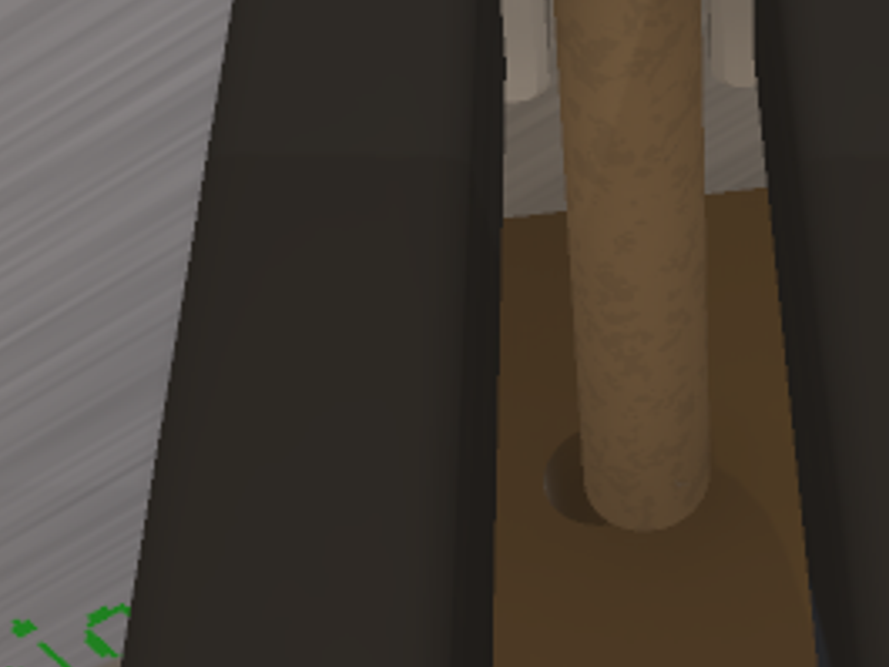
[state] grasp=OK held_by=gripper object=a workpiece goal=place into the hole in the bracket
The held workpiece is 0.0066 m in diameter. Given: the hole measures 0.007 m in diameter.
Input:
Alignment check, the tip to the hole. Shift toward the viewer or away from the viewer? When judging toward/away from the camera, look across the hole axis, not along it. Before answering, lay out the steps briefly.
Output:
Tip at [646, 473], hole at [610, 471]
Gap along the axis ≈ 0.7 mm
Pushed straight in, it lands at [648, 483]
Its miss has a component of 19.4 px toward the viewer
Scale that way ≈ 14.76 px/mm
Offset = 19.4 / 14.76 = 1.3 mm
Final answer: Away

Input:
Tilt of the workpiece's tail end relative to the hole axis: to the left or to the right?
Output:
Right

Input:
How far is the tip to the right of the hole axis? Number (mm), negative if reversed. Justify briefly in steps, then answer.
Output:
Tip at [646, 473], hole at [610, 471]
Gap along the axis ≈ 0.7 mm
Pushed straight in, it lands at [648, 483]
Its miss has a component of 36.4 px to the right
Scale that way ≈ 19.29 px/mm
Offset = 36.4 / 19.29 = 1.9 mm
Final answer: 1.9

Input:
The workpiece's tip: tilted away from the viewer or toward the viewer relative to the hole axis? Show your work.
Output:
If it were straight, the workpiece would be seen about 44° from end-on
It's seen about 36° from end-on
Its tail end leans 44 - 36 = 8° toward the viewer, so its tip points away from the viewer
Final answer: Away

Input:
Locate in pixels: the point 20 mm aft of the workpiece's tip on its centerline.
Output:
[636, 208]

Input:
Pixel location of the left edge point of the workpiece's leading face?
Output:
[584, 484]

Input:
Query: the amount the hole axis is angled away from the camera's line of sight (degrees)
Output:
45

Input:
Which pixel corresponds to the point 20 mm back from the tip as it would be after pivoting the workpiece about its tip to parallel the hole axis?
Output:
[605, 164]

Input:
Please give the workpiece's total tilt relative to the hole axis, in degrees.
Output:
10
